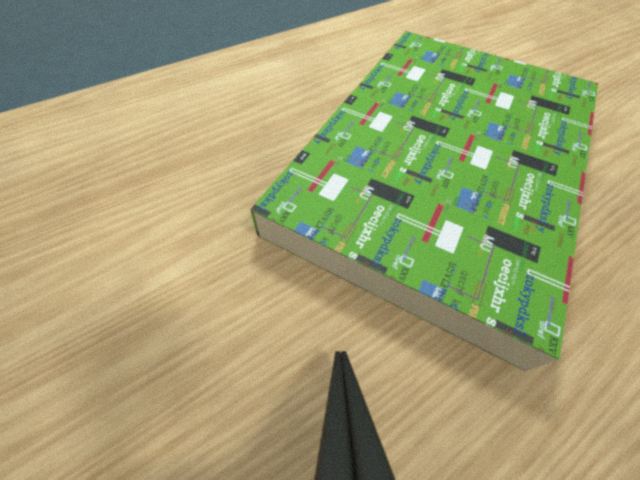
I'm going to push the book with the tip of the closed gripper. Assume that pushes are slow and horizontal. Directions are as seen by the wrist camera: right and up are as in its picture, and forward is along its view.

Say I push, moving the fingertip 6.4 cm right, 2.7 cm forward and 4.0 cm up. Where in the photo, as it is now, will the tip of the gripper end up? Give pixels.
(470, 260)

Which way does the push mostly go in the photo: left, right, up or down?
right

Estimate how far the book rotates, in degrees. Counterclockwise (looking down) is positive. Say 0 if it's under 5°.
11
